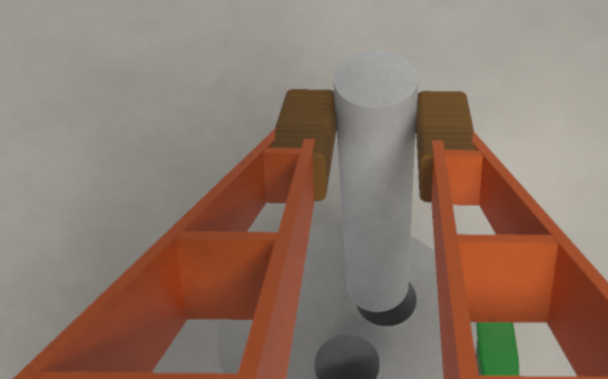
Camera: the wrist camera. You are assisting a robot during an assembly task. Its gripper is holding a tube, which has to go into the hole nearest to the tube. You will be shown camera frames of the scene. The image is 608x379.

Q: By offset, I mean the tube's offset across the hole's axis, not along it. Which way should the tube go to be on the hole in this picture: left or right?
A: right

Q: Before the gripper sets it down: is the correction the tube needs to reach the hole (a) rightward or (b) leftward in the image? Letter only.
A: a

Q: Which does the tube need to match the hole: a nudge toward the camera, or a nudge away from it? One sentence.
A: It needs a nudge away from the camera.

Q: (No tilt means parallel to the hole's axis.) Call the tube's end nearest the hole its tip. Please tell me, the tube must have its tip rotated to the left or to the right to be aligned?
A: To the left.
